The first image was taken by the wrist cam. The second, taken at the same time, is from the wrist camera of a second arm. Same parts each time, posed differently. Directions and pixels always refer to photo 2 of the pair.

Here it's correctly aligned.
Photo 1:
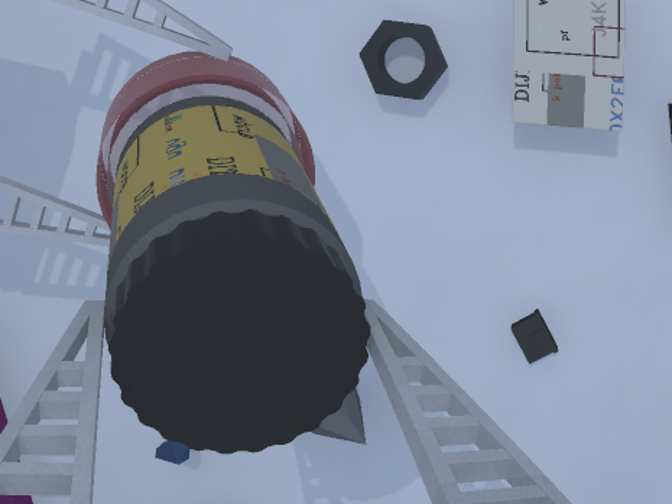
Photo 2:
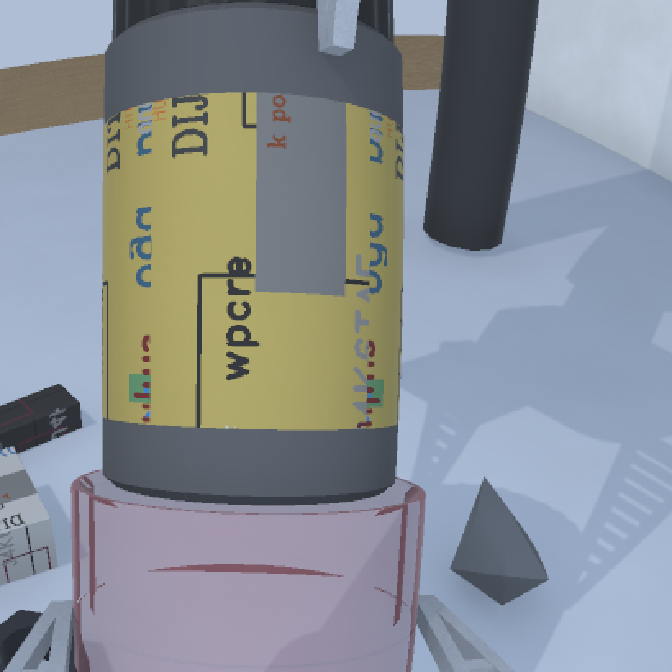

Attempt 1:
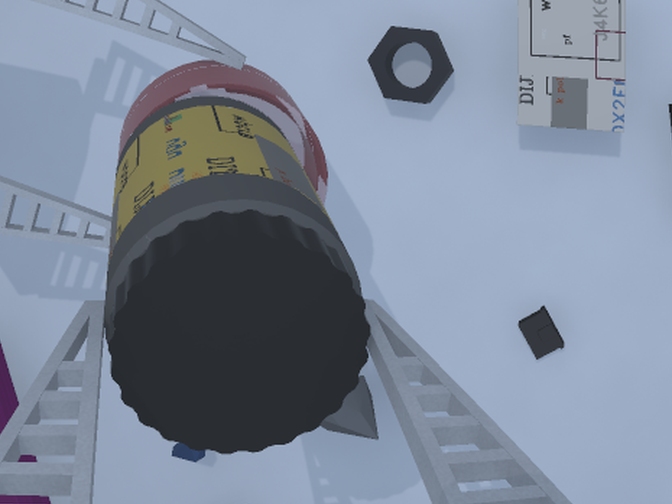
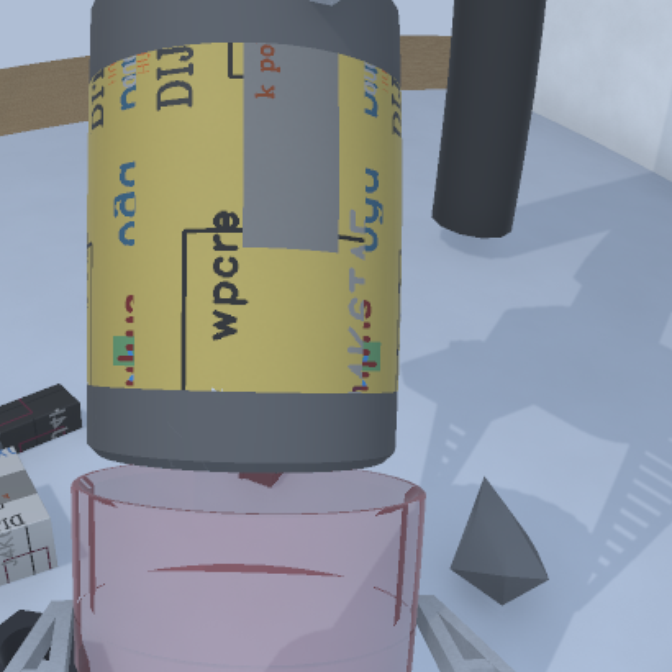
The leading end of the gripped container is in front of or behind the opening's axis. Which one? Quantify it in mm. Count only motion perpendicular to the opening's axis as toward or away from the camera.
in front, 8 mm
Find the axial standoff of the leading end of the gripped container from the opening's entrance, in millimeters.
7 mm
